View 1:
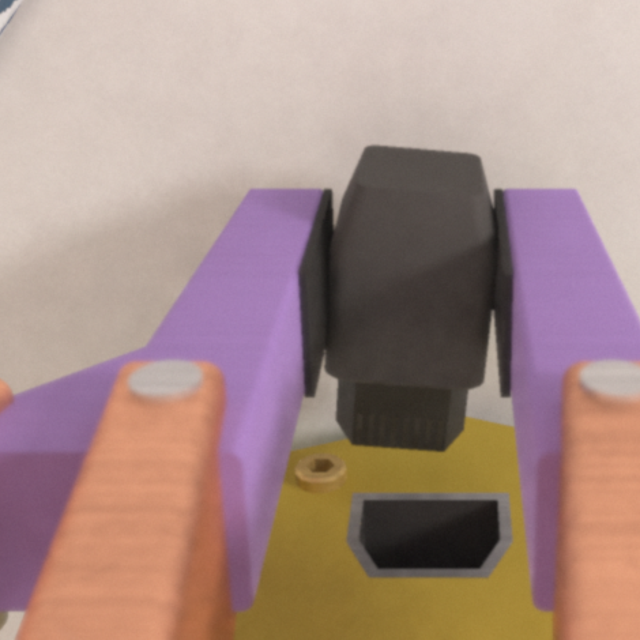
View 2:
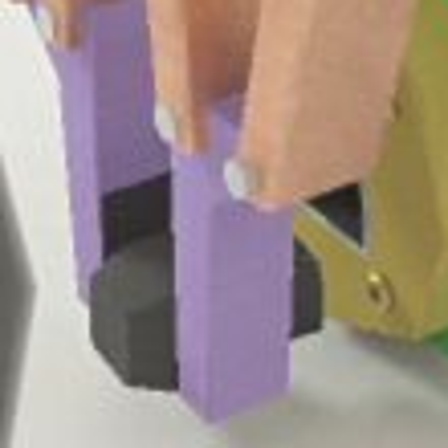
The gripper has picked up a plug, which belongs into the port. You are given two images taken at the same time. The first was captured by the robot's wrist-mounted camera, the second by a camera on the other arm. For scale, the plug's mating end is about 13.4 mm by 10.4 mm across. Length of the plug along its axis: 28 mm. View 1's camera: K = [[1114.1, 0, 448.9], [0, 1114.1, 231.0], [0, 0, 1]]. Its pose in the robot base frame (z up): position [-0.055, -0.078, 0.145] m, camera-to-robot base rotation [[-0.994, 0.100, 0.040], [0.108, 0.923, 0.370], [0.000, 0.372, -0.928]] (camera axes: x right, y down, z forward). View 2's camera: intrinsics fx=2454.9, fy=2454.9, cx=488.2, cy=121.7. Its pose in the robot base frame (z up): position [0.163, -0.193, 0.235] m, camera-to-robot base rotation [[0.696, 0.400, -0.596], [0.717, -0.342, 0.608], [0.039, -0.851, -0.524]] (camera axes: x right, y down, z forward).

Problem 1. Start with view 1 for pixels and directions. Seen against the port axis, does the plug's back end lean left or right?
Right
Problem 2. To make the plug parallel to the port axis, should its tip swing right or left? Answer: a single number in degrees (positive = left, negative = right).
-5.1
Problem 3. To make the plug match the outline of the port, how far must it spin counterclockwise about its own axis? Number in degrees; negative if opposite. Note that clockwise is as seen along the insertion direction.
0.0
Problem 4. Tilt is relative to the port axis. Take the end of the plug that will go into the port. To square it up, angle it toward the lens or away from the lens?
Toward the lens
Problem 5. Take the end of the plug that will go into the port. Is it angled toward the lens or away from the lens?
Away from the lens
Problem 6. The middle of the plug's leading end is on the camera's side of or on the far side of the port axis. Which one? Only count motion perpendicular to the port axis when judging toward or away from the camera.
Far side
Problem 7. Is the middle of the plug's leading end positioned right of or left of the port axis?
Left
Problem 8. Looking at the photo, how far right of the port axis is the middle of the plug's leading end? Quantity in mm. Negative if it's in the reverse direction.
-2.9
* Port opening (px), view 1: x=429, y=533
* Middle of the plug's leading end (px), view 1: x=400, y=421
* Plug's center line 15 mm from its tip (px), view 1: x=410, y=293
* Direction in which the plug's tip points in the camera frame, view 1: [-0.09, 0.91, 0.39]
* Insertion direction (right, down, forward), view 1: [0.00, 0.93, 0.37]
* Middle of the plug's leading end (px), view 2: x=300, y=273
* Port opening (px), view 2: x=334, y=191
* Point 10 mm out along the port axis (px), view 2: x=272, y=214
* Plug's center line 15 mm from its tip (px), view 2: x=200, y=303
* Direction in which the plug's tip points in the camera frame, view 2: [0.84, -0.23, 0.49]
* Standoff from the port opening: 7.6 mm
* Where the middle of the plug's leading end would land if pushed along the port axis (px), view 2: x=347, y=254
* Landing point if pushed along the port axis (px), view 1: x=401, y=483
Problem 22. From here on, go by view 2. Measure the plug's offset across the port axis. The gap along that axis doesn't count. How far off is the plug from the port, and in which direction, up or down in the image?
8.7 mm down
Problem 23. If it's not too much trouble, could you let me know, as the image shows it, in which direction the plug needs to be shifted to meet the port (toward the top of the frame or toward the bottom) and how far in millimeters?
Toward the top of the frame, 8.7 mm
